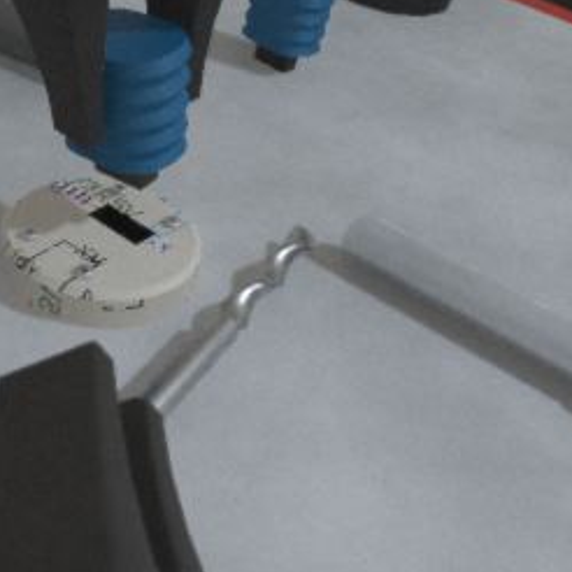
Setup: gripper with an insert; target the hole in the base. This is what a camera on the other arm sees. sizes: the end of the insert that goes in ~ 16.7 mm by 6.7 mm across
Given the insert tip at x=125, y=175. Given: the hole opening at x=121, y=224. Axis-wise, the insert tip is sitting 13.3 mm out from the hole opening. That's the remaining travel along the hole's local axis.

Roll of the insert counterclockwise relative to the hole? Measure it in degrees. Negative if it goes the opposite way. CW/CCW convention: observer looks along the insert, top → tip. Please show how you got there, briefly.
Across its tip, its midline runs from x=104, y=165 to x=148, y=185
Matched to the hole, that would run from x=104, y=165 to x=147, y=185
So it's rolled about 2° counterclockwise
Final answer: 2
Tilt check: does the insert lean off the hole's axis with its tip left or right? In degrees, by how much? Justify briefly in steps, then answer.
Tip at x=125, y=175
30 mm back along its center line: x=123, y=60
If it were straight, that would be at x=142, y=58
The difference has a component of 19.0 px left
At about 4.18 px/mm, that's 19.0 / 4.18 = 4.5 mm
Its top leans asin(4.5 / 30) = 9° that way, so its tip points right
Final answer: Right, 9 deg
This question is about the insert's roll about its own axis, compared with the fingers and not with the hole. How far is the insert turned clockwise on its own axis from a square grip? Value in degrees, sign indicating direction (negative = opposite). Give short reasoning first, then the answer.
Across its tip, its midline runs from x=104, y=165 to x=148, y=185
Square in the fingers, that would run from x=107, y=163 to x=144, y=187
So it's rolled about 11° counterclockwise
Final answer: -11
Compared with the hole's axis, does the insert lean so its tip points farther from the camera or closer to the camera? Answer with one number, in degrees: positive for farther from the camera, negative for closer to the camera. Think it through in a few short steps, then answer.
If it were straight, the insert would be seen about 61° from end-on
It's seen about 58° from end-on
Its top leans 61 - 58 = 3° closer to the camera, so its tip points farther from the camera
Final answer: 3
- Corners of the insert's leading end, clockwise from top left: x=96, y=170, x=111, y=160, x=156, y=179, x=140, y=190
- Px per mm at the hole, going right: 3.5
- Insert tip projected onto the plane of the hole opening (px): x=119, y=219
